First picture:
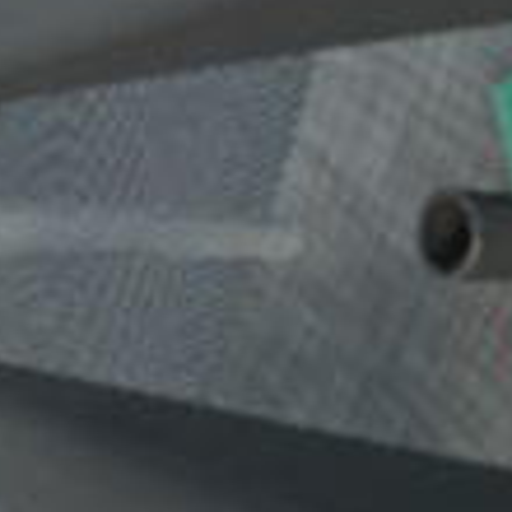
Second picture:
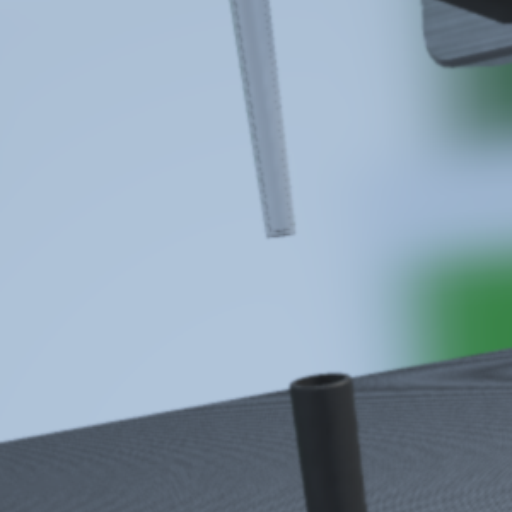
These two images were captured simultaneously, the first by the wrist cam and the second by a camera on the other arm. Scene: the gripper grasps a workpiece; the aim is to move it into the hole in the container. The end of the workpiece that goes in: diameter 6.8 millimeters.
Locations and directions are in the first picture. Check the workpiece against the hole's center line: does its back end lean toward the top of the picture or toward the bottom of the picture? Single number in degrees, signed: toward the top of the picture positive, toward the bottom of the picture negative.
0

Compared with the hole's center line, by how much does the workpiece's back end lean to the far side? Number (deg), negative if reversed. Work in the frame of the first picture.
0

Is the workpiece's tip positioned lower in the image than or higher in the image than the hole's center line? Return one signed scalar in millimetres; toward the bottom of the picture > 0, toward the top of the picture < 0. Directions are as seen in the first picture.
1

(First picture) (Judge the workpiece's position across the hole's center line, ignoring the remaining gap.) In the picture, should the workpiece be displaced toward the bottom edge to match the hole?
No

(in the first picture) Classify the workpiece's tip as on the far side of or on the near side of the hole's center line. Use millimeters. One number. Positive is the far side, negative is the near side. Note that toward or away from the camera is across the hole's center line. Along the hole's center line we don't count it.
6

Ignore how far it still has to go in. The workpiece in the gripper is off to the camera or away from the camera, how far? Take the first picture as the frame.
Away from the camera, 6 mm.

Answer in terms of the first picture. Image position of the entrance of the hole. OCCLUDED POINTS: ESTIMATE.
(445, 234)

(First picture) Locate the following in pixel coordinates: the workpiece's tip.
(289, 236)

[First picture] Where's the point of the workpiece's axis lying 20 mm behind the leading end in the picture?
(177, 233)

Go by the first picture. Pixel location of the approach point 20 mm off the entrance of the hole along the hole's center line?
(358, 232)

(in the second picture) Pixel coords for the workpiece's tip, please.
(281, 235)

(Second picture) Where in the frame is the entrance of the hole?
(320, 380)

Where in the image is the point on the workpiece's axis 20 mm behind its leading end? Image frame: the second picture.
(264, 114)

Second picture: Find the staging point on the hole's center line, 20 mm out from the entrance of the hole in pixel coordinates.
(307, 276)

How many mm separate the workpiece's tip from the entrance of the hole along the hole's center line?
28 mm

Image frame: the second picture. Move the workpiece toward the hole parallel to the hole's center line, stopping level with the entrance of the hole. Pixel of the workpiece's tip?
(301, 387)

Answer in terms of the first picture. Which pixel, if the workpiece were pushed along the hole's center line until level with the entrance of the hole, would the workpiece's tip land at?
(417, 239)
